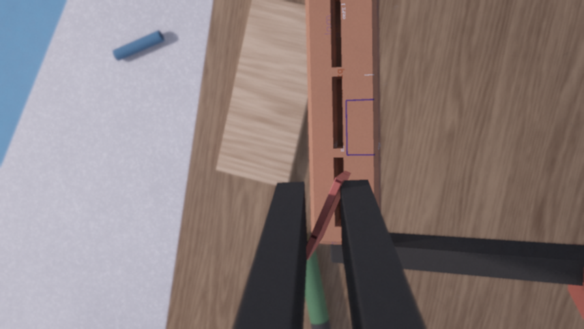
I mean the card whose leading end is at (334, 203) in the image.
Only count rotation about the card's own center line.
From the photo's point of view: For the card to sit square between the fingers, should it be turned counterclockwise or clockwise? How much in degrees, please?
Counterclockwise, 25°
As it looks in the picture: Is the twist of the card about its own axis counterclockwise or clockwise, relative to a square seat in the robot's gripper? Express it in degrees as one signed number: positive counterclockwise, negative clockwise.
-25
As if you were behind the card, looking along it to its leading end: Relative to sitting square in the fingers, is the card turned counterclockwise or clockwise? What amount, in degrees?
Clockwise, 25°
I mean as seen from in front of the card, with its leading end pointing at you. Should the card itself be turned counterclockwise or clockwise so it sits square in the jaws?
Clockwise
